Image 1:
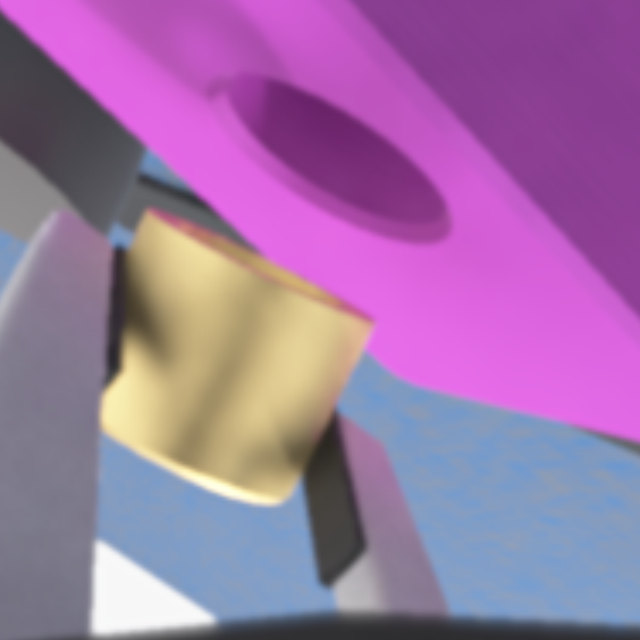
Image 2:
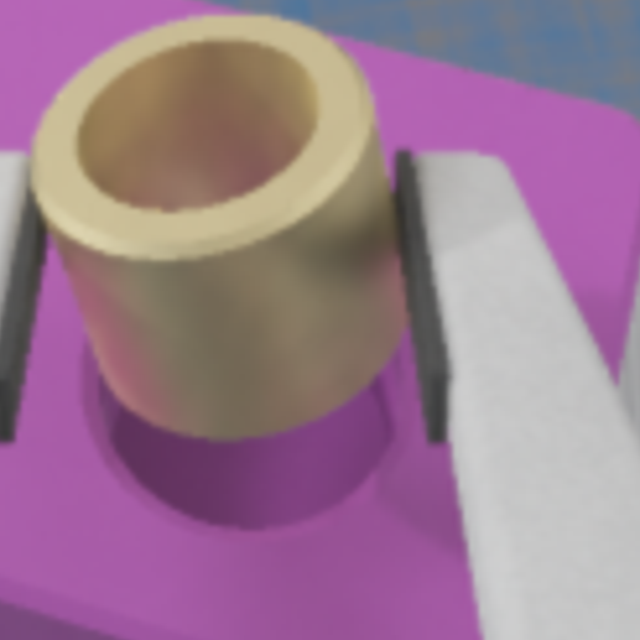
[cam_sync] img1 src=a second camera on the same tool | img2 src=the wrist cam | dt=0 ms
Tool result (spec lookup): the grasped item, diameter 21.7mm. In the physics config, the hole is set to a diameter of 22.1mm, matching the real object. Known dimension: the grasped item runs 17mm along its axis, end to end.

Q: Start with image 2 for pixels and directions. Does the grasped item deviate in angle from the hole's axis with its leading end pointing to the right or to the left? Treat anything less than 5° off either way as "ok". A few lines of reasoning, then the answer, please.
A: Leading end at (251, 307)
10 mm back along its center line: (220, 202)
If it were straight, that would be at (252, 239)
The difference has a component of 32.2 px to the left
At about 15.77 px/mm, that's 32.2 / 15.77 = 2.0 mm
Its tail end leans asin(2.0 / 10) = 12° that way, so its leading end points to the right
So: Right
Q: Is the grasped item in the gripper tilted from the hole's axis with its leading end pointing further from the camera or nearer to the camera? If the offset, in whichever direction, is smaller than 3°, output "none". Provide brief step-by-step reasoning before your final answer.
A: Leading end at (251, 307)
10 mm back along its center line: (220, 202)
If it were straight, that would be at (252, 239)
The difference has a component of 41.0 px further from the camera
At about 14.15 px/mm, that's 41.0 / 14.15 = 2.9 mm
Its tail end leans asin(2.9 / 10) = 17° that way, so its leading end points nearer to the camera
So: Nearer
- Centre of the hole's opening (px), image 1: (327, 161)
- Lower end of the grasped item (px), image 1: (261, 265)
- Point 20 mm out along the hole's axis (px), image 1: (206, 352)
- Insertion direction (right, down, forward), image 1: [0.53, -0.81, 0.26]
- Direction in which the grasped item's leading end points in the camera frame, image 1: [0.44, -0.90, -0.08]
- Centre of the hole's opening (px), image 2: (250, 372)
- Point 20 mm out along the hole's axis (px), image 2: (252, 246)
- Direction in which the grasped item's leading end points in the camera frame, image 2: [0.20, 0.78, 0.60]
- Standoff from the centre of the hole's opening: 11.0 mm
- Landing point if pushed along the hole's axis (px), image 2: (250, 372)
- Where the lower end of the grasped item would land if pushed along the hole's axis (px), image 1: (327, 161)
